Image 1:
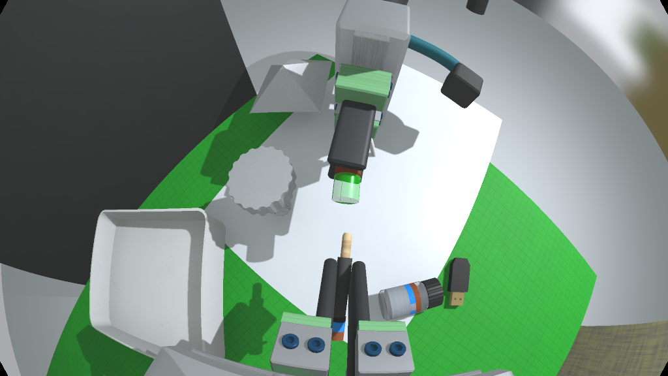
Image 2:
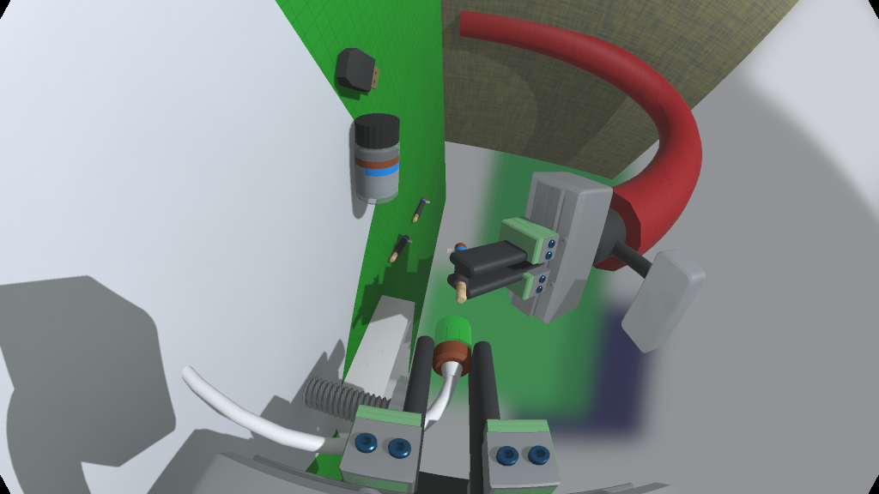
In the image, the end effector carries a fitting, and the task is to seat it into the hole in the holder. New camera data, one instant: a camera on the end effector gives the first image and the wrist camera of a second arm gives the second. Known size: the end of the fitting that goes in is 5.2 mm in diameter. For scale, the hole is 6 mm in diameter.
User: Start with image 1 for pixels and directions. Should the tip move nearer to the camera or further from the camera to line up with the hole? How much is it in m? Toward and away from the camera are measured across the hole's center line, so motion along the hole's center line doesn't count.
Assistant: 0.0032 m further
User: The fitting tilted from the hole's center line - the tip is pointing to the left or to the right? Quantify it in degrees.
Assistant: 0.0 degrees
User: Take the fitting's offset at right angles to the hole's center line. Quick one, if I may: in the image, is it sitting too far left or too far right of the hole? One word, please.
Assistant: right
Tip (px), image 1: (347, 233)
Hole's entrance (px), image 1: (345, 200)
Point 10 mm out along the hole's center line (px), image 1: (343, 217)
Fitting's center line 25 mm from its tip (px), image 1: (342, 278)
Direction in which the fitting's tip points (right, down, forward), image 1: [0.11, -0.95, 0.30]
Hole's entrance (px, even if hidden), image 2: (453, 329)
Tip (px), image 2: (461, 300)
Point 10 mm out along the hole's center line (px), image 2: (453, 315)
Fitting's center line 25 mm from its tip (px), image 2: (460, 274)
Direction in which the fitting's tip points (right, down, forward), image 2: [-0.05, 0.43, -0.90]
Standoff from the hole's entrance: 0.0190 m
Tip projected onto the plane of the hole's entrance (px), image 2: (461, 324)
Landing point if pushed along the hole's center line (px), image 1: (350, 199)
